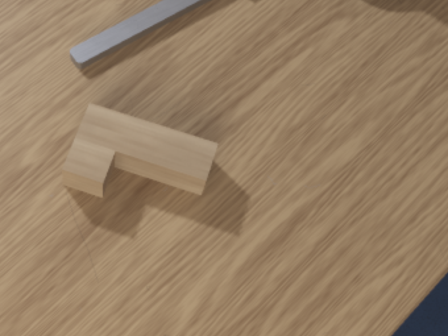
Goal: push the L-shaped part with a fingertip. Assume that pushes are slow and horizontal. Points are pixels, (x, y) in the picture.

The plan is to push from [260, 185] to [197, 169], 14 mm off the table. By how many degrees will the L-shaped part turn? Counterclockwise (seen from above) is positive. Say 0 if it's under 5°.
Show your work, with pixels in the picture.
In the picture, it goes mostly left.
The center of mass is at [133, 152].
The push's line passes through the center of mass.
Pushing left, through the center of mass, slides it with almost no turn.
Answer: 0
